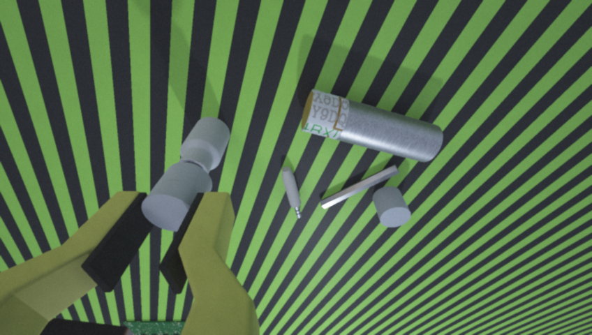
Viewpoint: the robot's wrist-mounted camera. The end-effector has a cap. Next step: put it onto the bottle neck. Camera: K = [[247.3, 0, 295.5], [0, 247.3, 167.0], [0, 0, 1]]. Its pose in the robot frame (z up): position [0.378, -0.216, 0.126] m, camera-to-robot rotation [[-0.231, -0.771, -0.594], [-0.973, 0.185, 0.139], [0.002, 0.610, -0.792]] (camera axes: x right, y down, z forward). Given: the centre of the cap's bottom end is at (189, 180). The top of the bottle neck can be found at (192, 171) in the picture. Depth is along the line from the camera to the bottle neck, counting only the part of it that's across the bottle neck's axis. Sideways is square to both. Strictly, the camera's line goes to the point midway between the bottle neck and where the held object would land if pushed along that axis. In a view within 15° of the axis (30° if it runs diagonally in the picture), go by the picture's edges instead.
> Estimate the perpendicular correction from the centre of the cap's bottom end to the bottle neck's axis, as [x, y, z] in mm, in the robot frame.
[-1.5, 2.9, 0.0]
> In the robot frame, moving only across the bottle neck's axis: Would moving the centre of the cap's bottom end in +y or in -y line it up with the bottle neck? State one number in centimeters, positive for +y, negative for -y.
+0.29
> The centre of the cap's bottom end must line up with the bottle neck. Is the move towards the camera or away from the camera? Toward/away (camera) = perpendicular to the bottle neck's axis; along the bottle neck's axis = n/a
away
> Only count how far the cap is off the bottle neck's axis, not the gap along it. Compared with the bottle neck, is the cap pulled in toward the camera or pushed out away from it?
Pulled in
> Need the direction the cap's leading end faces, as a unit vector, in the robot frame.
[-0.03, -0.03, -1.00]
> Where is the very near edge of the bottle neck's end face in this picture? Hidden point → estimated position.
(197, 161)
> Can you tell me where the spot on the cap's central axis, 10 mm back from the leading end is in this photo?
(180, 196)
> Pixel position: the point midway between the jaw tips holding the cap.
(177, 205)
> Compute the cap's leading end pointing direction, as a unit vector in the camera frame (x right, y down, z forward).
[0.03, -0.59, 0.81]
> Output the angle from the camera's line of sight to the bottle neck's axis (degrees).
44
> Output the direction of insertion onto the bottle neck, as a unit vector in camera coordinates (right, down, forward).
[0.00, -0.61, 0.79]
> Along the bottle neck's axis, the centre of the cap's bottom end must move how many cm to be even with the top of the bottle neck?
0.88 cm
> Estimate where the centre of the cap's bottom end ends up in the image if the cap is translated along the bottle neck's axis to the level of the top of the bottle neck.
(196, 167)
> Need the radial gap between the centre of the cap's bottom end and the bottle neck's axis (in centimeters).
0.33
